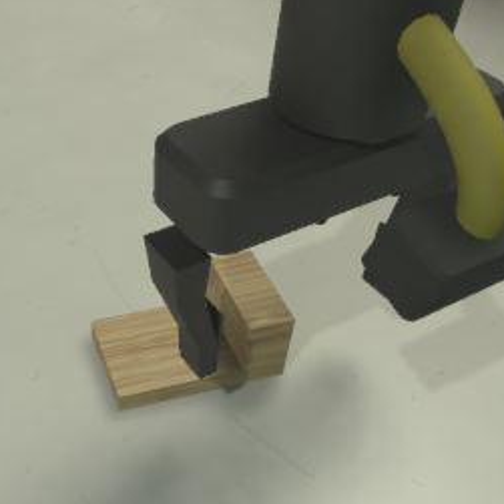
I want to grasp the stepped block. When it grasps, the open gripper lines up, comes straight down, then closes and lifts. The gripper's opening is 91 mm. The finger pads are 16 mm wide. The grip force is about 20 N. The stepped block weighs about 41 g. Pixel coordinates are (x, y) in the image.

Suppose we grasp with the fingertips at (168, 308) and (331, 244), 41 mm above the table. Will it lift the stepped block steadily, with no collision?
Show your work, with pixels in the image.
Way in: clear.
Between the pads: nothing. They close 5 mm short of it.
Answer: No.
